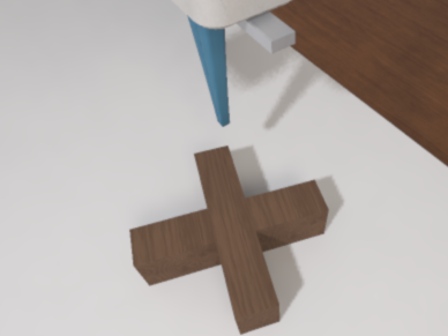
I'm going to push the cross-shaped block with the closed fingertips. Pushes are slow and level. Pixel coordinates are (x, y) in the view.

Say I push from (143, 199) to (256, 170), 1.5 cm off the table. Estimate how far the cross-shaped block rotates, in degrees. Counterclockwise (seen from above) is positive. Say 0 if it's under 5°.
-34
